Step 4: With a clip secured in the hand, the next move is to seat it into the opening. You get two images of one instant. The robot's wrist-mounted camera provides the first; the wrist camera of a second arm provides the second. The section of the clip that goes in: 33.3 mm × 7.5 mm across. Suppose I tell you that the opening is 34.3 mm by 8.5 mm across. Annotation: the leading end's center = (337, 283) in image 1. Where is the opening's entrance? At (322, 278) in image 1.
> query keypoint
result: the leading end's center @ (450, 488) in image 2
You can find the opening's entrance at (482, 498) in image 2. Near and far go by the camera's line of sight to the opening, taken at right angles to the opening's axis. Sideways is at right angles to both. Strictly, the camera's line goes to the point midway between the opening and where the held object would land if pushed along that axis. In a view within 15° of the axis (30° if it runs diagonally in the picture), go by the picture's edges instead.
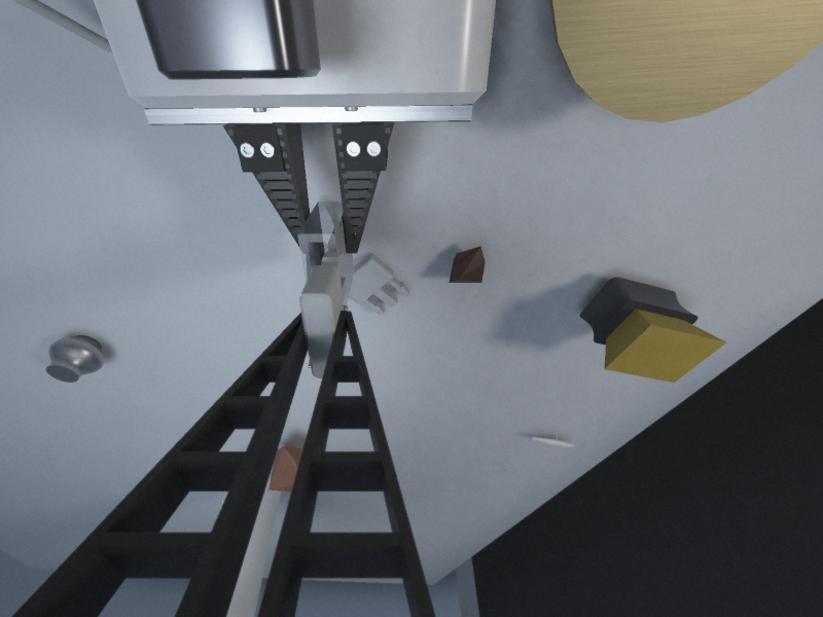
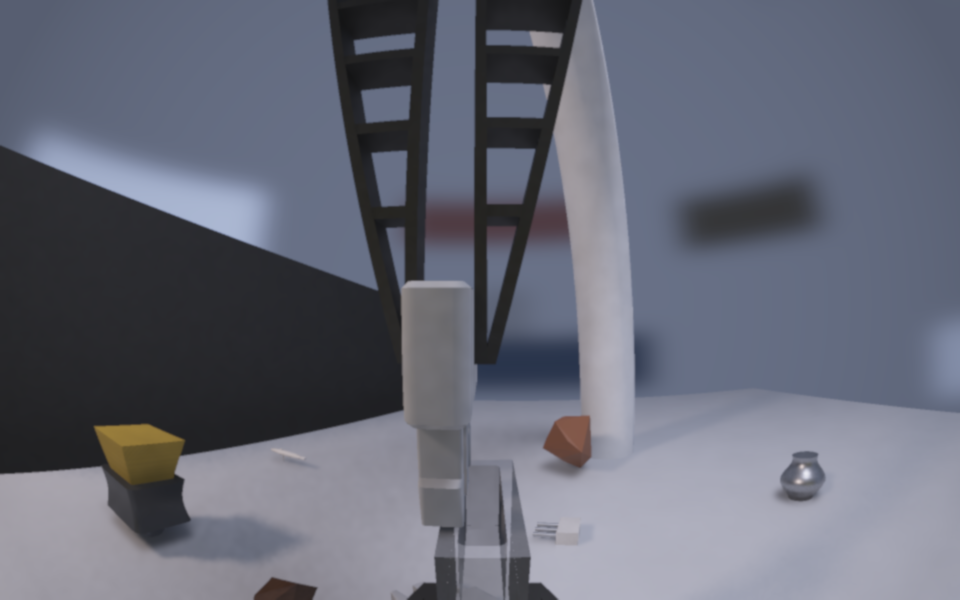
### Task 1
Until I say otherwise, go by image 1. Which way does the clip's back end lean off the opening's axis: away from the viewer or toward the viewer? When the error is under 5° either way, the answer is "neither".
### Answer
neither

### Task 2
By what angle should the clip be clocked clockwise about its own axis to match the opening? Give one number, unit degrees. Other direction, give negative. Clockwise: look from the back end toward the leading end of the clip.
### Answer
-1

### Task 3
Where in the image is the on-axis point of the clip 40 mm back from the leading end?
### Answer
(321, 337)

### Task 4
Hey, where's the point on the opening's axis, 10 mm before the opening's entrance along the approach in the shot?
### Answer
(318, 289)

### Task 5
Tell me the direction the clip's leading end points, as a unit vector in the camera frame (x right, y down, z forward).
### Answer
[0.00, -0.56, 0.83]

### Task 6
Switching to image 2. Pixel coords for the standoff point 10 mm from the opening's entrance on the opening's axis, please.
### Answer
(482, 455)

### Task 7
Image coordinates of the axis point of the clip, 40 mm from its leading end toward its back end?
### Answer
(447, 297)

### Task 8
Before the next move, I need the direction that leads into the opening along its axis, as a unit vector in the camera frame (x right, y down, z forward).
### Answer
[0.00, 1.00, 0.01]

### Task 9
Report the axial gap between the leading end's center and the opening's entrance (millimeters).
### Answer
1.3 mm

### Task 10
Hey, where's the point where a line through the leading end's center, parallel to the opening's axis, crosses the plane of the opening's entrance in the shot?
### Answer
(450, 494)

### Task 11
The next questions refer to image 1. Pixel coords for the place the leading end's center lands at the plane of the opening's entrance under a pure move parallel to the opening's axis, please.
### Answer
(338, 281)
